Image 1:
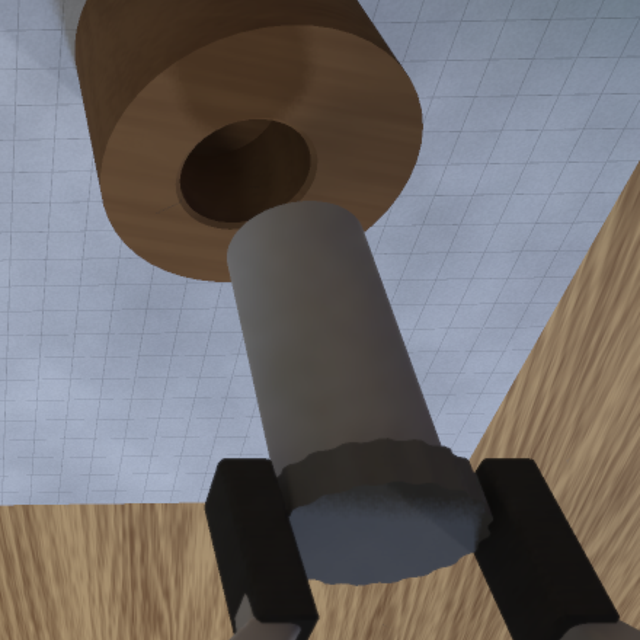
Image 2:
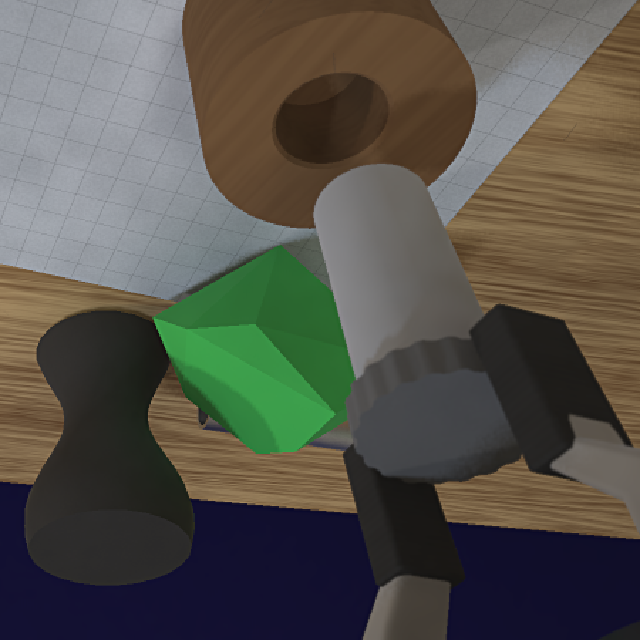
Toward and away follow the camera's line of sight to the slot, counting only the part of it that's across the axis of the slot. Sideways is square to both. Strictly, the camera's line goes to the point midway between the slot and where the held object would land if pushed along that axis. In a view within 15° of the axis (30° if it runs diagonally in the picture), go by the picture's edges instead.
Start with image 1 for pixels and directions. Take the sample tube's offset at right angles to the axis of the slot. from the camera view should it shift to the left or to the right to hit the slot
to the left
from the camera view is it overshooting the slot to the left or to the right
to the right
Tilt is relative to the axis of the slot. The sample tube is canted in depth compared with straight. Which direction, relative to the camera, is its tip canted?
Toward the camera
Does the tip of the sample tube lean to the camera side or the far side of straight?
It leans to the camera side, by 2°.
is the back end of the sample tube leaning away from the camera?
yes
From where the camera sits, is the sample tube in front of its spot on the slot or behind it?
in front
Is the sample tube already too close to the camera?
Yes
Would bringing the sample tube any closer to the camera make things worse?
Yes
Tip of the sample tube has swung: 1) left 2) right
2
